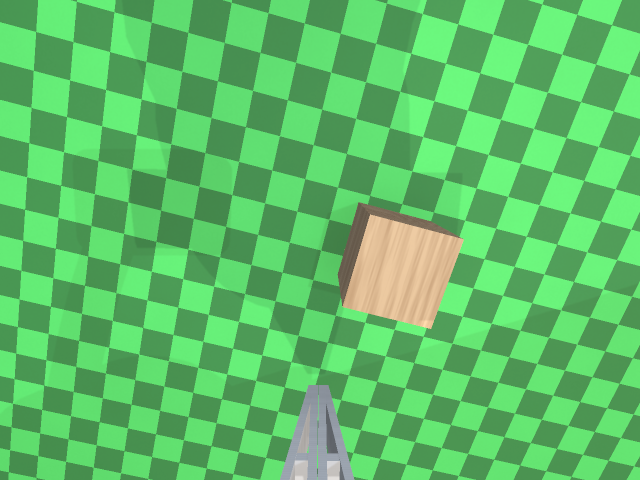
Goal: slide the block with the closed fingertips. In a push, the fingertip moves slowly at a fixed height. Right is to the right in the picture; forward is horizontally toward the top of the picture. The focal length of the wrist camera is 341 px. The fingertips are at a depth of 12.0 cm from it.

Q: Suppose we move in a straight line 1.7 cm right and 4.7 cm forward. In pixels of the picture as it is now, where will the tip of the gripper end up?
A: [372, 273]

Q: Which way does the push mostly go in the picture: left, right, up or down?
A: up

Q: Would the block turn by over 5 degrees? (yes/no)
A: yes

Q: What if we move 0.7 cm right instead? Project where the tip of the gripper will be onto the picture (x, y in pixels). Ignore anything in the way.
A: [338, 401]

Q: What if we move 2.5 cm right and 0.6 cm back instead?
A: [389, 417]
